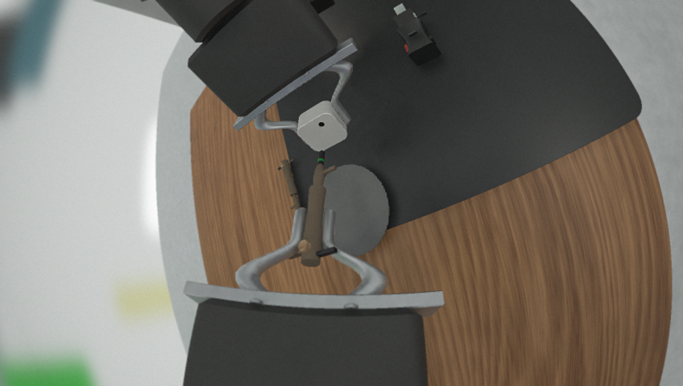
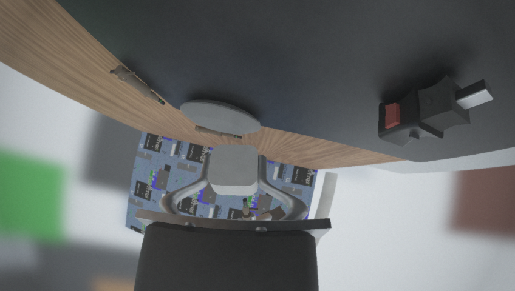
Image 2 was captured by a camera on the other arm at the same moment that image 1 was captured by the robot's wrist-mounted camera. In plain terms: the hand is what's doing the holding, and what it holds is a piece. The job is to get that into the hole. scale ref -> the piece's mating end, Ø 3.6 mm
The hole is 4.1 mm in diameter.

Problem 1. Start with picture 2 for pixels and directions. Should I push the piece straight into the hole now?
Not yet. Swing the piece's rear end 3° to the right and 6° away from the viewer, pivoting on its tip. Then push it straight in.
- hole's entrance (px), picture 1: (321,124)
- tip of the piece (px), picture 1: (322,152)
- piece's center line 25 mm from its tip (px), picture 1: (318,182)
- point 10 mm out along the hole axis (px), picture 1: (321,133)
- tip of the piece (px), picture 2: (244,199)
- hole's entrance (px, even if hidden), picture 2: (241,185)
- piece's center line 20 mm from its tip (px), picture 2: (245,209)
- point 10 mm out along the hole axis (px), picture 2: (242,191)
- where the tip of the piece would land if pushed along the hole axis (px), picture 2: (241,185)
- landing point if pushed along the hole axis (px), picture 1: (321,124)
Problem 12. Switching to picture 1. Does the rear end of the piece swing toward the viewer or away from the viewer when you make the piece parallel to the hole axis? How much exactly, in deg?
away, 4°
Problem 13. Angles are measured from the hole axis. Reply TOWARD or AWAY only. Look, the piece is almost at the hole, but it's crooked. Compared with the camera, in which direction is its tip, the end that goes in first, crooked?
AWAY
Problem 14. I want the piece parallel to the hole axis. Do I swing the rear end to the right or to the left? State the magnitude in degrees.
right, 5°
